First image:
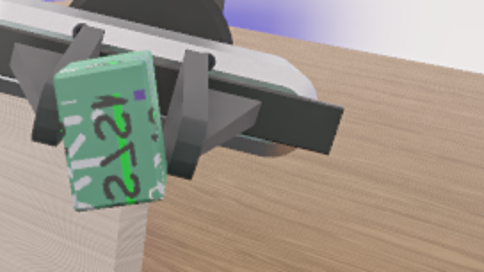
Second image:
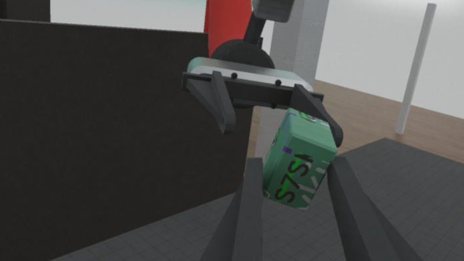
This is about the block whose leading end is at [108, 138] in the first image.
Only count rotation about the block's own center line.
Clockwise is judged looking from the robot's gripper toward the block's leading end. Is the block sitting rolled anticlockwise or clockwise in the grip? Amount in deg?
23 degrees clockwise
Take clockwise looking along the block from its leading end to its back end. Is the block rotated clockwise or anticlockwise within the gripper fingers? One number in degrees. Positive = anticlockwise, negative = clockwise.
23
